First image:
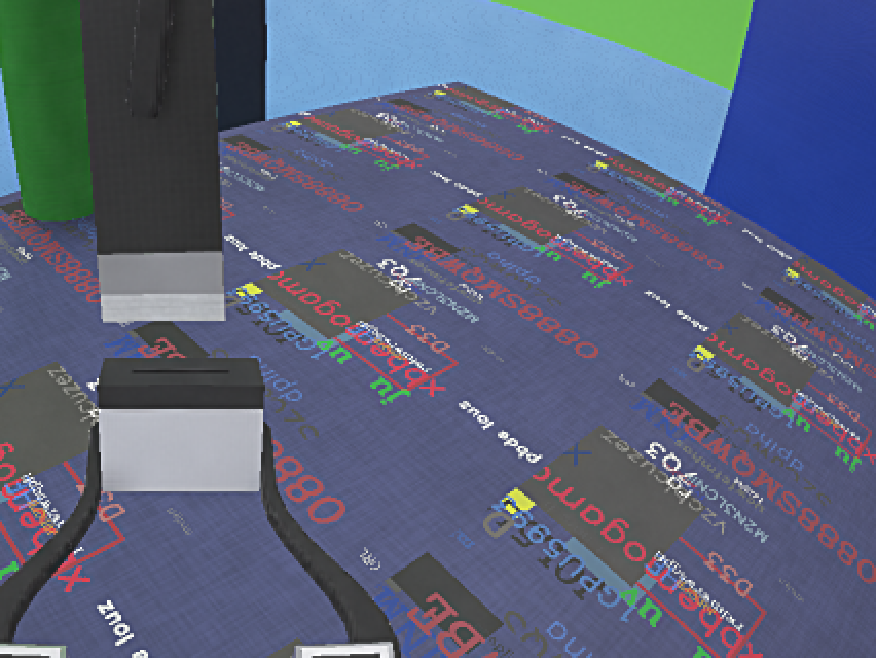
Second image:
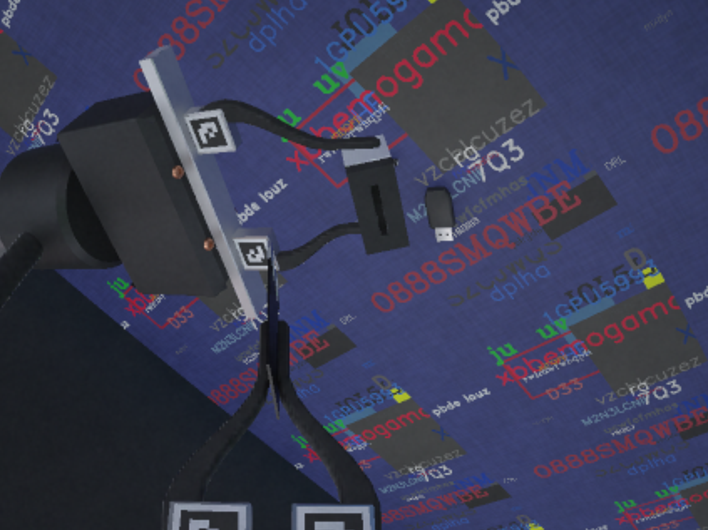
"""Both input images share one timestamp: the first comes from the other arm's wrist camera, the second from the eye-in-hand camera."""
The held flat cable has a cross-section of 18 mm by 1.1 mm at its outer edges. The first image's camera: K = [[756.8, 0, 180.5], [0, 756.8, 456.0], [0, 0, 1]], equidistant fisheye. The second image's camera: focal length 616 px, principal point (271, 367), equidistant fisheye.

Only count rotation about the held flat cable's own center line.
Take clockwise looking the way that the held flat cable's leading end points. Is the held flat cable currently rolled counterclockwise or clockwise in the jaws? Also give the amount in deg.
8° counterclockwise

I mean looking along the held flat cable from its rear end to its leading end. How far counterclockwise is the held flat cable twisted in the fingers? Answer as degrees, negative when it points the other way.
8

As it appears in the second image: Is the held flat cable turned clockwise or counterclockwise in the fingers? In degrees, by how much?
8° counterclockwise
